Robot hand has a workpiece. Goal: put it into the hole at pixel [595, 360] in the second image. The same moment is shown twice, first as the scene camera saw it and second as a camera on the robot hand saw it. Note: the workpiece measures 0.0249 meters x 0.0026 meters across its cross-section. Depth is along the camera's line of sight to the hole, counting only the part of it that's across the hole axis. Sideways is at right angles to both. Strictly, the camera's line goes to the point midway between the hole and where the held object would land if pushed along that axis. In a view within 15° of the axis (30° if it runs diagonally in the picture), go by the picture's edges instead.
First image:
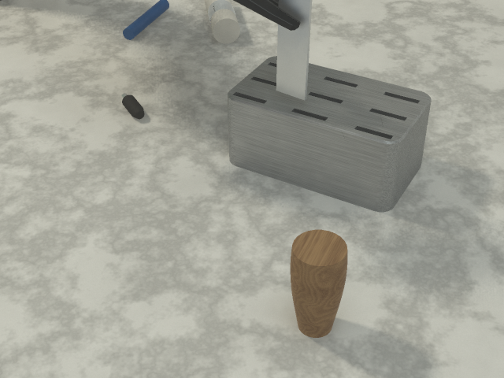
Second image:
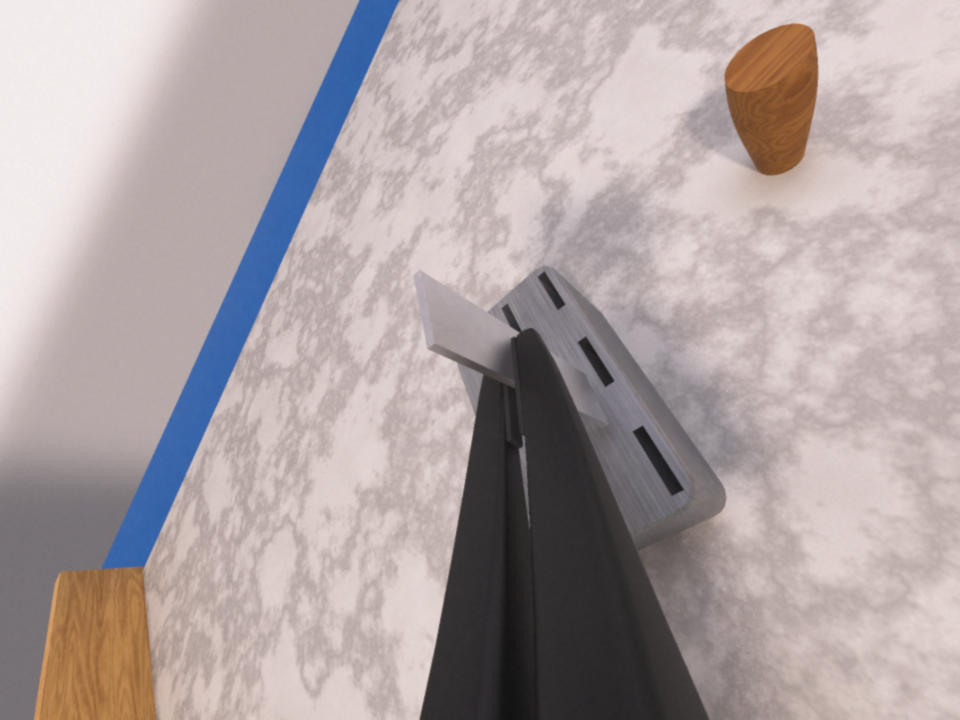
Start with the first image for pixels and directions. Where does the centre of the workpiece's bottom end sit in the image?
[291, 94]
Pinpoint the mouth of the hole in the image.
[309, 114]
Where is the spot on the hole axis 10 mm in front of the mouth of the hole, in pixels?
[309, 102]
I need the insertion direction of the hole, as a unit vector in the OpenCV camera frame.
[0.01, 0.80, 0.60]
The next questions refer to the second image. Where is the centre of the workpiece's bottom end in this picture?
[594, 400]
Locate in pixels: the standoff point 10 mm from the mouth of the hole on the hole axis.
[585, 353]
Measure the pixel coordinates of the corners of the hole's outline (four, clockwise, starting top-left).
[577, 342], [585, 336], [614, 381], [605, 387]
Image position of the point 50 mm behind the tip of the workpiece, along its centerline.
[529, 364]
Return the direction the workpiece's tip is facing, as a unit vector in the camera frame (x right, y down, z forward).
[0.64, 0.31, 0.70]
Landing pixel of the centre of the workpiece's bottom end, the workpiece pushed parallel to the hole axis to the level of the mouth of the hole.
[601, 403]
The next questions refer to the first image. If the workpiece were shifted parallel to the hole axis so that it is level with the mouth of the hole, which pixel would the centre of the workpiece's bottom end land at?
[291, 103]
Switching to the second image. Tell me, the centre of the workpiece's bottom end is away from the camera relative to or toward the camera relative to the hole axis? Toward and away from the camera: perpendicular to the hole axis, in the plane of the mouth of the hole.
Toward
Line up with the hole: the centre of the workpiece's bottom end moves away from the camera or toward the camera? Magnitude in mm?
Away, 14 mm
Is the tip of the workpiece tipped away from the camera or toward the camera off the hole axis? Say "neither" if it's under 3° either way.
neither
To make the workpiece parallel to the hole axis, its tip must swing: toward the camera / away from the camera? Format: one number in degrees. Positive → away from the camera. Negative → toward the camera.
0.7
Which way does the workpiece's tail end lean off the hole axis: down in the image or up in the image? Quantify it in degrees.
Up, 0.3°
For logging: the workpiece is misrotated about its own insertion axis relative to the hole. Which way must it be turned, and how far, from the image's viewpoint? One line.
counterclockwise 5.3 degrees
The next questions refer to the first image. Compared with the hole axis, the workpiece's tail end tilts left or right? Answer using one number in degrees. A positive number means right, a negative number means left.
0.7
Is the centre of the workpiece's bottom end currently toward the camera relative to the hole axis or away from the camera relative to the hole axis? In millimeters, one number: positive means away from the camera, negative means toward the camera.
15
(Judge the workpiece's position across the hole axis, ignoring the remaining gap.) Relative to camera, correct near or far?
Near
